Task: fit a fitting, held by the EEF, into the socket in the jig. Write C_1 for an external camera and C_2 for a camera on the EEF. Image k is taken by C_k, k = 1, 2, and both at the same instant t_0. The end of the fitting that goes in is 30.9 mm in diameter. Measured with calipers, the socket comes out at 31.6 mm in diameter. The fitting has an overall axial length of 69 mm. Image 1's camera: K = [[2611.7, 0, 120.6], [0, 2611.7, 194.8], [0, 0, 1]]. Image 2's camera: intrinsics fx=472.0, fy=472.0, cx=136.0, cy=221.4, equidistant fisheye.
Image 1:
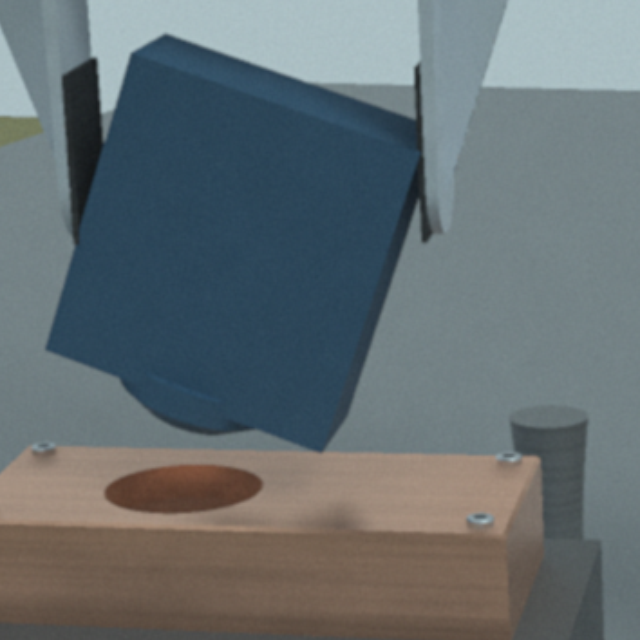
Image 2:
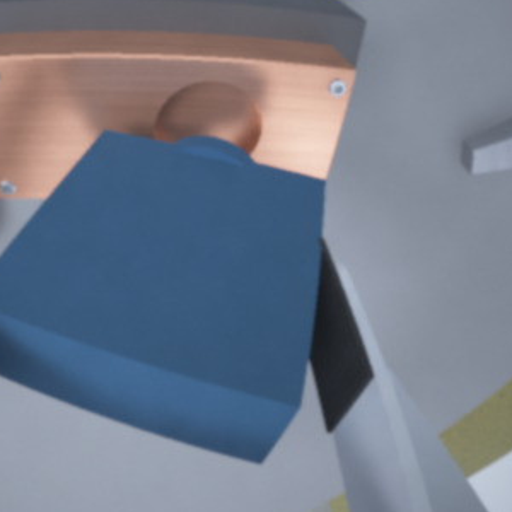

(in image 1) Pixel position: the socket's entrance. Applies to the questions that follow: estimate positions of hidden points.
(183, 488)
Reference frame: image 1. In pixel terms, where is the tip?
(188, 415)
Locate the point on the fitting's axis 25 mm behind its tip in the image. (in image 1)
(223, 300)
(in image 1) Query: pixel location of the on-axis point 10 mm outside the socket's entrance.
(180, 439)
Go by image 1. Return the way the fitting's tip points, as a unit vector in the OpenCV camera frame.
[-0.27, 0.92, 0.28]
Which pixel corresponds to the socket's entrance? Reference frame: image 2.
(208, 130)
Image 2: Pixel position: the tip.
(212, 178)
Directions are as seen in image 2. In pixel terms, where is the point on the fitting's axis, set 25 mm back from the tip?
(188, 235)
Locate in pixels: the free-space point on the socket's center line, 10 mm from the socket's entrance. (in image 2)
(213, 149)
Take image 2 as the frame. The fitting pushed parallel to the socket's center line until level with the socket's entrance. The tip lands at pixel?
(207, 152)
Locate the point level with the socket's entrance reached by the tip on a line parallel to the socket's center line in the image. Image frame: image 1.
(191, 476)
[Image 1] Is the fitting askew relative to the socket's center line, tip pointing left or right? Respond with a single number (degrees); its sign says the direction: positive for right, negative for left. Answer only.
-19
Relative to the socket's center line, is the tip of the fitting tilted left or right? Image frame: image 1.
Left
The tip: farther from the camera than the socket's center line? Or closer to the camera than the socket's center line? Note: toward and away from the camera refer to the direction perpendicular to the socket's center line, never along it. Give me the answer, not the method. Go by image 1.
Farther
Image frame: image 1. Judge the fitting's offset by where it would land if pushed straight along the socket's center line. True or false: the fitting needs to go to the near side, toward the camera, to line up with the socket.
True
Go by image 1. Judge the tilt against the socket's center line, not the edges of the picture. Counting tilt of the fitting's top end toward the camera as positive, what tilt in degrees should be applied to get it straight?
-6°
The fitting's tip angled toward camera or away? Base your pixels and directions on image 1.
away
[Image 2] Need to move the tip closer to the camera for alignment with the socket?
Yes
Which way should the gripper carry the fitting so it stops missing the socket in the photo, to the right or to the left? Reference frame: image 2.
It should carry it to the right.
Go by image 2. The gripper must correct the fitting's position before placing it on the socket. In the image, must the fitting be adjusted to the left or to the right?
To the right
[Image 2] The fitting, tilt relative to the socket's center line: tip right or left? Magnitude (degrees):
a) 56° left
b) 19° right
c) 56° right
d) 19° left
b
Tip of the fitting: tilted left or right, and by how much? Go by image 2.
Right by 19°
